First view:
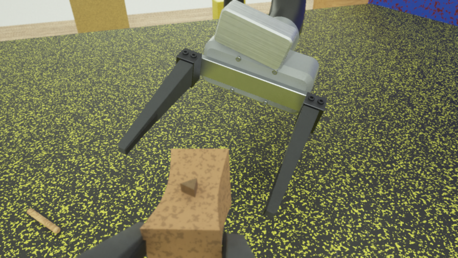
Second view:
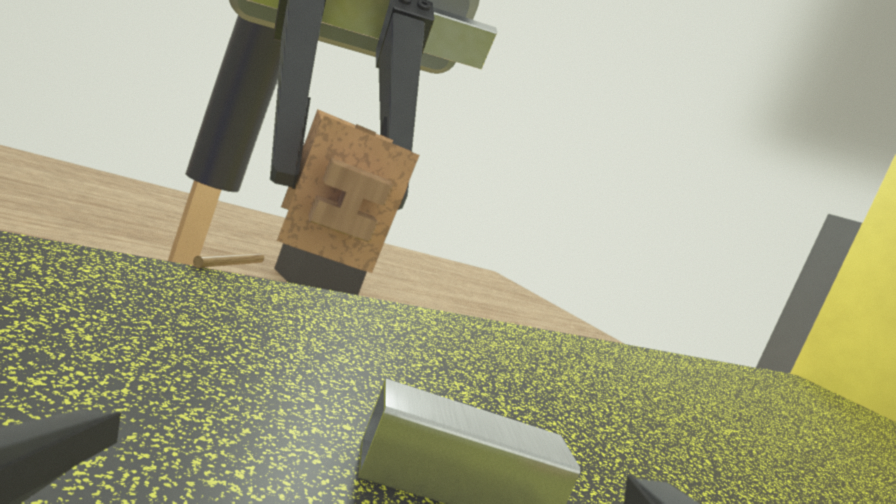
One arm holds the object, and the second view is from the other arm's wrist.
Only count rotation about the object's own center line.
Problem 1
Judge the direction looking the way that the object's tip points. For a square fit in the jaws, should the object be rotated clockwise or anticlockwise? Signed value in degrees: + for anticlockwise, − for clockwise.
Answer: -9

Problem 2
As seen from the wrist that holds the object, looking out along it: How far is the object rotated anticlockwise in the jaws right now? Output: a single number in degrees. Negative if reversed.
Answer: 9

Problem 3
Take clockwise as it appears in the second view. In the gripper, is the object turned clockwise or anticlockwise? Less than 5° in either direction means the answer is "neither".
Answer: clockwise
